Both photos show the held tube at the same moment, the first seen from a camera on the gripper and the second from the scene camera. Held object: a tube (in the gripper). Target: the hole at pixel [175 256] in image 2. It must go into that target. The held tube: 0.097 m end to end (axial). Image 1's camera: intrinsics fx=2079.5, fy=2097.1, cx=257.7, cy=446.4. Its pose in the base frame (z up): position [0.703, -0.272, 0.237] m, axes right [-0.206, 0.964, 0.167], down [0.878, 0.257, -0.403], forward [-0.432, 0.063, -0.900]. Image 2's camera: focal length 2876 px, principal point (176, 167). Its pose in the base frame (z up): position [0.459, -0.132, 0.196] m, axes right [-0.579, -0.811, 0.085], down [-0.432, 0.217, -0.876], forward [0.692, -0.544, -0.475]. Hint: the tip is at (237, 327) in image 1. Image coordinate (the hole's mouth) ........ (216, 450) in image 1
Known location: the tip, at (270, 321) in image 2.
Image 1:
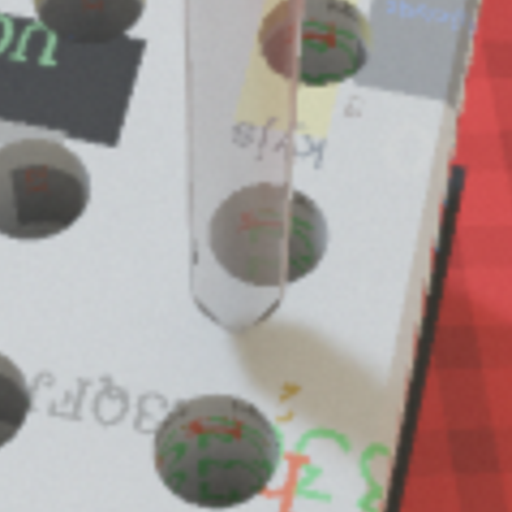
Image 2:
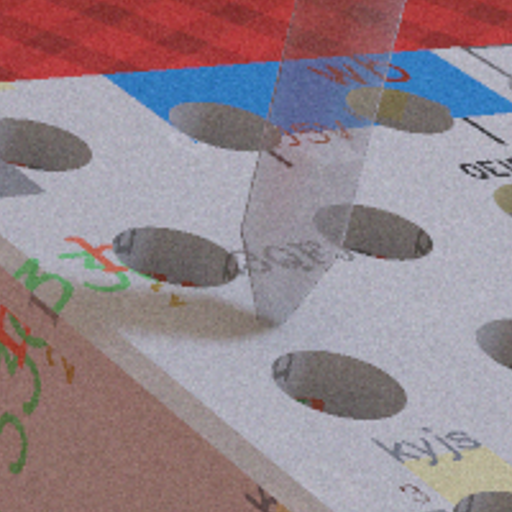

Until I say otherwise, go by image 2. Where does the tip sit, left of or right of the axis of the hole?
Right
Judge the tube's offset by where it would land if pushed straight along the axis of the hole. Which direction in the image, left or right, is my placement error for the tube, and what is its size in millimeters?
Right, 9.0 mm
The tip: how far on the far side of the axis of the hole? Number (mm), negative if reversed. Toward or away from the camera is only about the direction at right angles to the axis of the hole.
-8.5
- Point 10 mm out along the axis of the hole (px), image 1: (216, 398)
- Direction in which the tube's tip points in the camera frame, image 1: [-0.02, 0.44, 0.90]
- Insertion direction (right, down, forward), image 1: [-0.02, 0.44, 0.90]
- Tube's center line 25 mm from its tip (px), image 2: (339, 44)
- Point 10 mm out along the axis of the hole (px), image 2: (200, 151)
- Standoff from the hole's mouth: 0.2 mm
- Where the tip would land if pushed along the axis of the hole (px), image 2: (269, 323)
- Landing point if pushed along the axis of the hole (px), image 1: (237, 327)
